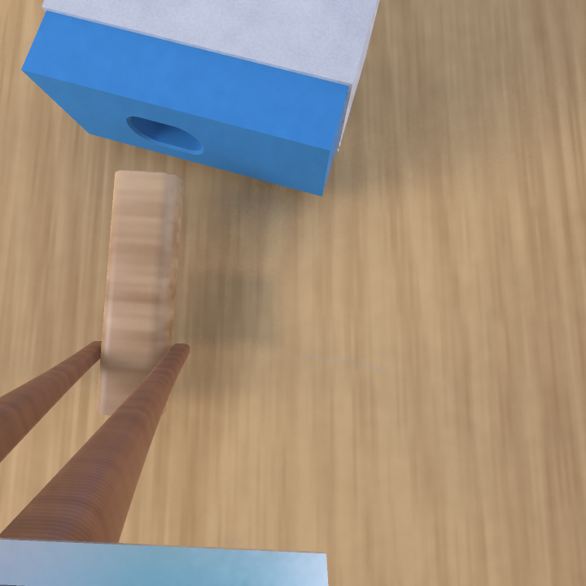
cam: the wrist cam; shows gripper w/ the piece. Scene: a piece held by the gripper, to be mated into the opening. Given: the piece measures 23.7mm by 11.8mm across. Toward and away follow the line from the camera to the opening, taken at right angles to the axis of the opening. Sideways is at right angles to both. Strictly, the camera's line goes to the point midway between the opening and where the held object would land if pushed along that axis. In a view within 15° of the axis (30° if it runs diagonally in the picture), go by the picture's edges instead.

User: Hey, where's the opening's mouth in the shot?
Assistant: [166, 136]
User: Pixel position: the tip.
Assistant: [150, 177]
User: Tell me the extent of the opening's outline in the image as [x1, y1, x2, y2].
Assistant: [129, 118, 200, 152]
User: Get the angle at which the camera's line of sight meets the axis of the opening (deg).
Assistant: 67
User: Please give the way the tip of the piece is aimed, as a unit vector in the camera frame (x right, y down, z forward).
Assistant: [0.07, -1.00, 0.02]
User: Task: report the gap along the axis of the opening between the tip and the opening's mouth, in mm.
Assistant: 17
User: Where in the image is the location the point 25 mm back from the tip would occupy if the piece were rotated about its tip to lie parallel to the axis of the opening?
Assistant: [126, 242]
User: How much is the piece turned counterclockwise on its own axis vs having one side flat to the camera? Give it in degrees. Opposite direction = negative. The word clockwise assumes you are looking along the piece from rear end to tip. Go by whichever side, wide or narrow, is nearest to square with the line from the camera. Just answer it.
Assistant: +28
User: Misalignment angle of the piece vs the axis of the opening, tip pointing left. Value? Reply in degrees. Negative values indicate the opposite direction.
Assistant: +13
